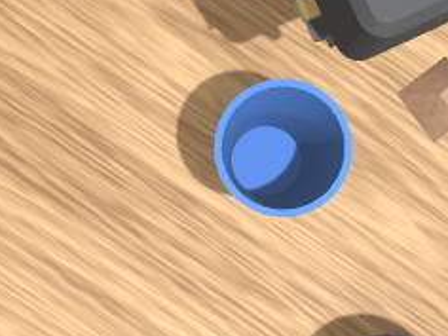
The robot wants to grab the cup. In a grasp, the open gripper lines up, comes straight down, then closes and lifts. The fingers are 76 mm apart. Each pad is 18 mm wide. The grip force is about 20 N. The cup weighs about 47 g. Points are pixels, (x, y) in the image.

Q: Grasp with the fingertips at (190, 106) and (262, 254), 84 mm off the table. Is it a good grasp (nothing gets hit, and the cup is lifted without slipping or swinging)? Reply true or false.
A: false
